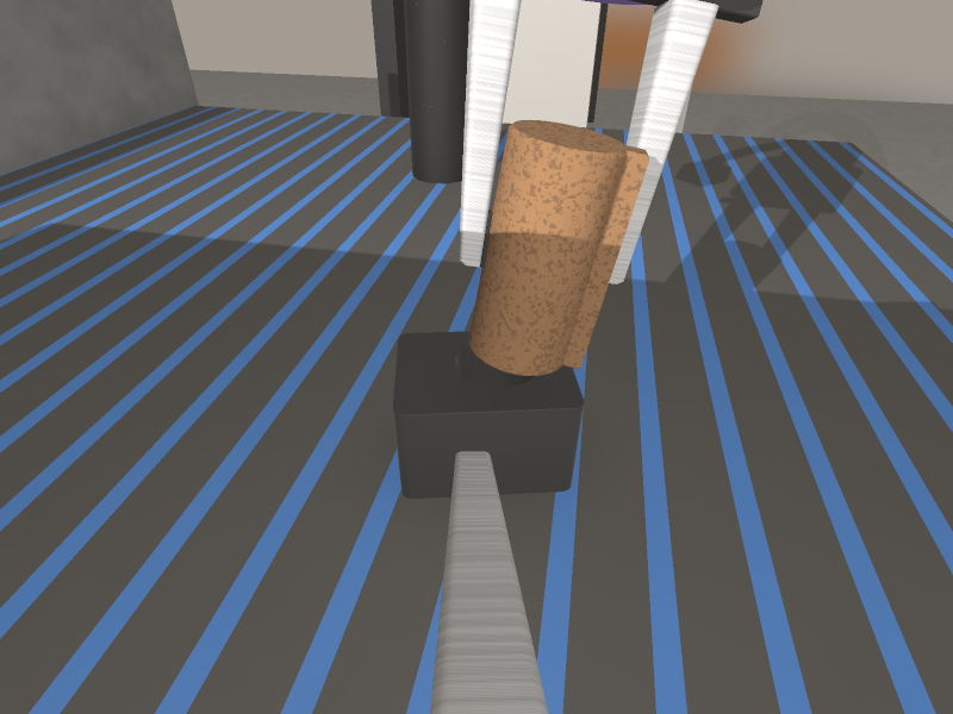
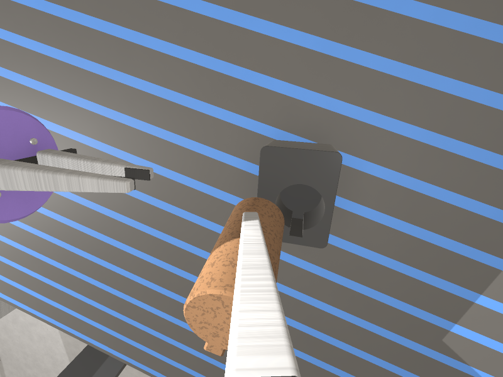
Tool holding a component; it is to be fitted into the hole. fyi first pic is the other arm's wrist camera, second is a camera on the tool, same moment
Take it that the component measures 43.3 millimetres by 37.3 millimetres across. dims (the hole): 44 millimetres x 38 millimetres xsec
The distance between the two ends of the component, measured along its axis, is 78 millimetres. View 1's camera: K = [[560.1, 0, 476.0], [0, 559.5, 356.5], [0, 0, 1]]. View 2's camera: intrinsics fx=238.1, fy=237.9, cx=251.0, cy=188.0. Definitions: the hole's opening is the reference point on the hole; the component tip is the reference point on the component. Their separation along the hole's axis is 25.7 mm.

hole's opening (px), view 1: [498, 360]
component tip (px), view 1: [516, 348]
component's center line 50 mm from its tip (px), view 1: [547, 223]
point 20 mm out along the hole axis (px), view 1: [499, 322]
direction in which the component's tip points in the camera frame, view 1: [-0.17, 0.82, 0.55]
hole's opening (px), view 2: [299, 207]
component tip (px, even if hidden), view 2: [257, 220]
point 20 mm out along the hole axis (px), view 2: [298, 217]
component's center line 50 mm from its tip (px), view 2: [240, 273]
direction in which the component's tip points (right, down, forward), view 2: [0.20, -0.43, 0.88]
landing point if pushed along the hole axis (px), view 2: [264, 207]
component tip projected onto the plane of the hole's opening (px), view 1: [513, 400]
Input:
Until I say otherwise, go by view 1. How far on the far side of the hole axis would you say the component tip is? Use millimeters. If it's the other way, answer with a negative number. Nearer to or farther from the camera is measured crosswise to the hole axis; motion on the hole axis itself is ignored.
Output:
-26.8
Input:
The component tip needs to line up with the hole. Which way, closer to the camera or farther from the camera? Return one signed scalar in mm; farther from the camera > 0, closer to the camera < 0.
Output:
26.8
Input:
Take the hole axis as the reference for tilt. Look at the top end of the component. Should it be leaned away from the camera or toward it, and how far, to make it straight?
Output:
Toward the camera, 2.8 degrees
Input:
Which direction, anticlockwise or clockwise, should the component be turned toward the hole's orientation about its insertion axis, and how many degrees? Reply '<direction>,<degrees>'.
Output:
anticlockwise,15.2
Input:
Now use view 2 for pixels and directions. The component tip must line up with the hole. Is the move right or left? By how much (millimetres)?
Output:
right, 26.7 mm
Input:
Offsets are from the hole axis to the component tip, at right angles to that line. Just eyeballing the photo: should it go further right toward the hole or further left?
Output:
It should go further right.
